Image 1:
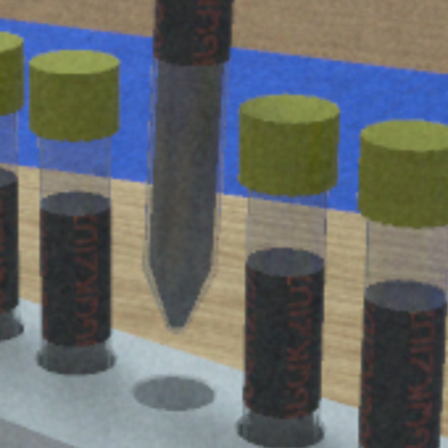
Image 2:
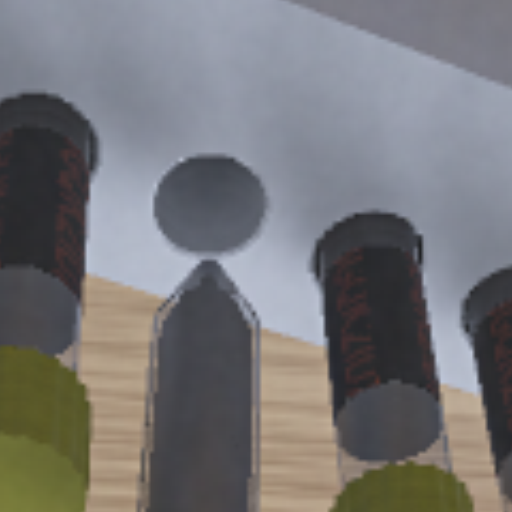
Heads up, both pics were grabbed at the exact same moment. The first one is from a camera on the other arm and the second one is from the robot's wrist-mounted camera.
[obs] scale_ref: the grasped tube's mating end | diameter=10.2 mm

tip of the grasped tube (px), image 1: [176, 330]
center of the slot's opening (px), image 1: [174, 391]
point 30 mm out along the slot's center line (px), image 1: [176, 189]
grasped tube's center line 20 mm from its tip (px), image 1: [183, 195]
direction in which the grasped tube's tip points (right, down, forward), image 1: [-0.02, 0.95, 0.32]
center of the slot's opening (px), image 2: [209, 208]
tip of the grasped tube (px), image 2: [208, 270]
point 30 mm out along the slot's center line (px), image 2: [214, 419]
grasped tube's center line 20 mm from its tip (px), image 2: [202, 413]
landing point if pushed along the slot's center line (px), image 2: [207, 210]
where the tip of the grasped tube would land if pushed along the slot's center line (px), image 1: [176, 391]
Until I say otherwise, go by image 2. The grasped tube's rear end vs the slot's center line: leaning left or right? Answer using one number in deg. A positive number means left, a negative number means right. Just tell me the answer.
+3
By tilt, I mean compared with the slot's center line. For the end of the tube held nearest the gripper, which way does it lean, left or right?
left
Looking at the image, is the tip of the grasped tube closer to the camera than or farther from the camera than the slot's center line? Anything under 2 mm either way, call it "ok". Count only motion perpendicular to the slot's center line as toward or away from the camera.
ok
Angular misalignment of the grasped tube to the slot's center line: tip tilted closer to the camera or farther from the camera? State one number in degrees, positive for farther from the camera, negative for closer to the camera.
+1
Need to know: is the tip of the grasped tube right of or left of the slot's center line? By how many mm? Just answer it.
0 mm
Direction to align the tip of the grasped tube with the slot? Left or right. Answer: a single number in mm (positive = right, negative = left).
0
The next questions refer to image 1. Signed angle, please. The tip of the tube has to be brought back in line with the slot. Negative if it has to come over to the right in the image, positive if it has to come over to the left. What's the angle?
-2°
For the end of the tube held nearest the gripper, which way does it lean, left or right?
right
